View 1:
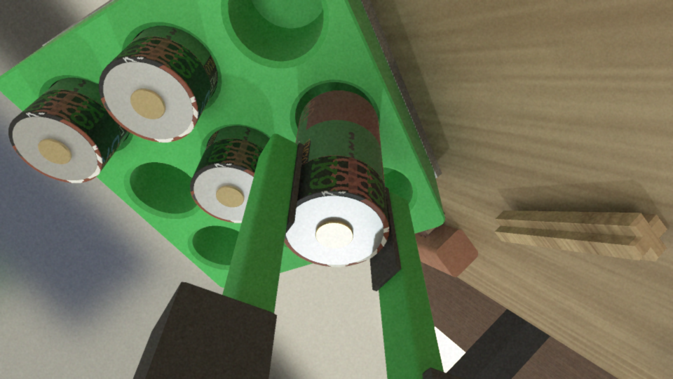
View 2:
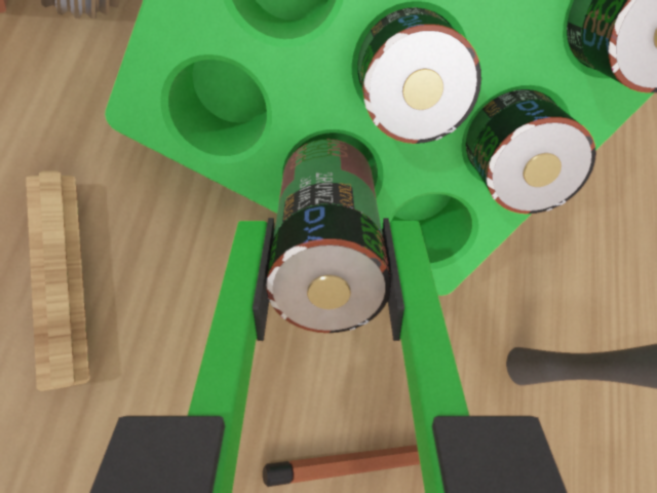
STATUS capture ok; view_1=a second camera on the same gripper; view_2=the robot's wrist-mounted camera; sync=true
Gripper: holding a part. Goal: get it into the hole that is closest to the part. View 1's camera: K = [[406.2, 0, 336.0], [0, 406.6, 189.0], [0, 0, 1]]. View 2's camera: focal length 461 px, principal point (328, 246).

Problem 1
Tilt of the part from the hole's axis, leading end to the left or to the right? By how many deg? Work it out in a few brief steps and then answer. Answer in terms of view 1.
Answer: Leading end at (339, 126)
50 mm back along its center line: (335, 208)
If it were straight, that would be at (335, 210)
The difference has a component of 0.4 px to the right
At about 3.09 px/mm, that's 0.4 / 3.09 = 0.1 mm
Its rear end leans asin(0.1 / 50) = 0° that way
Answer: 0°

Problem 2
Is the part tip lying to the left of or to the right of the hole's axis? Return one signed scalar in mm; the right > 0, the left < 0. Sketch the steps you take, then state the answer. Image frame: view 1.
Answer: Leading end at (339, 126), hole at (334, 121)
Gap along the axis ≈ 2.1 mm
Pushed straight in, it lands at (339, 123)
Its miss has a component of 4.3 px to the right
Scale that way ≈ 2.38 px/mm
Offset = 4.3 / 2.38 = 1.8 mm
Answer: 1.8

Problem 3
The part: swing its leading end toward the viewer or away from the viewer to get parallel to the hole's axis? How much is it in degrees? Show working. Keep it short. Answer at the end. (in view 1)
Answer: If it were straight, the part would be seen about 33° from end-on
It's seen about 31° from end-on
Its rear end leans 33 - 31 = 2° toward the viewer, so its leading end points away from the viewer
Answer: 2° toward

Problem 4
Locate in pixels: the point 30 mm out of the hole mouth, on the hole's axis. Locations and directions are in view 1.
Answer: (332, 165)

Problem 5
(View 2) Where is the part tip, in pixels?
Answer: (327, 180)

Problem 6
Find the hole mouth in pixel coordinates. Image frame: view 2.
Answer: (332, 178)

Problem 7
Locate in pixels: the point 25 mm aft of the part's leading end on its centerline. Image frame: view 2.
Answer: (328, 217)

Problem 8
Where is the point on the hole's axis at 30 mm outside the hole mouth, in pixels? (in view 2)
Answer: (333, 220)

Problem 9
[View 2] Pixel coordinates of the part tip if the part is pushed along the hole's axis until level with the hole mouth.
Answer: (327, 178)

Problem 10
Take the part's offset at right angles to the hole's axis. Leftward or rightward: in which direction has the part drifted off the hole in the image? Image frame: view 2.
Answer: Leftward

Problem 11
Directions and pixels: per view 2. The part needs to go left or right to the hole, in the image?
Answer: Right
